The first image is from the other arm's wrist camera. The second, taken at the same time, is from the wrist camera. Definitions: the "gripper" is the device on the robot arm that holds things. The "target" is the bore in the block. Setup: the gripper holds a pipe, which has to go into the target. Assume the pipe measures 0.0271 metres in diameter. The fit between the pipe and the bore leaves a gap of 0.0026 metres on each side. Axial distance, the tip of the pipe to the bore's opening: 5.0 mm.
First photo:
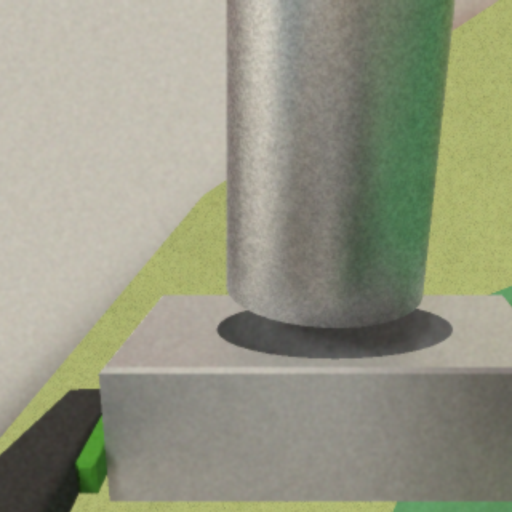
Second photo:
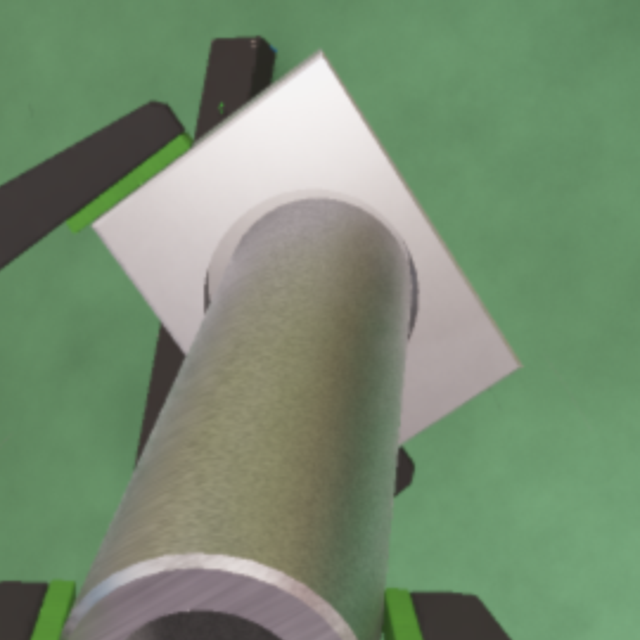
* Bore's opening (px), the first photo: [334, 326]
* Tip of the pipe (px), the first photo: [324, 287]
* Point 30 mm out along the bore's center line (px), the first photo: [334, 96]
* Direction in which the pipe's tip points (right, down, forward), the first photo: [-0.05, 0.87, 0.48]
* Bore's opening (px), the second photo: [310, 300]
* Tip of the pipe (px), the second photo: [318, 290]
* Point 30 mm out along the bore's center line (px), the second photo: [315, 346]
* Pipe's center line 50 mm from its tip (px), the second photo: [280, 436]
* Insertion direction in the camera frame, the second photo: [0.03, -0.40, 0.92]
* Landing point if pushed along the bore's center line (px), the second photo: [317, 284]
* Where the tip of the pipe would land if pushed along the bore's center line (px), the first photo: [325, 322]
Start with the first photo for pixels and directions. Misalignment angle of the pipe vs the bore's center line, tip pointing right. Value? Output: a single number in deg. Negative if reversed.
-3
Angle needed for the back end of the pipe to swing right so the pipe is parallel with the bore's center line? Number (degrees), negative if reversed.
-3
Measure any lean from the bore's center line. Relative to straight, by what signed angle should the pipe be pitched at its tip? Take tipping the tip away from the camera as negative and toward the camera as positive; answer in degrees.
+10°
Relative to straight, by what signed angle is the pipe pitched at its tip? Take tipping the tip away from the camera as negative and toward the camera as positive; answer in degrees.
-10°
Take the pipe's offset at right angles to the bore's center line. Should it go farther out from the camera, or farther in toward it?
Farther in toward the camera, 2.2 mm.
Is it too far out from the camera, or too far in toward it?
Too far out from the camera, 2.2 mm.
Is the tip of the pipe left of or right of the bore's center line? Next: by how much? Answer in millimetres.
Left, 1.3 mm
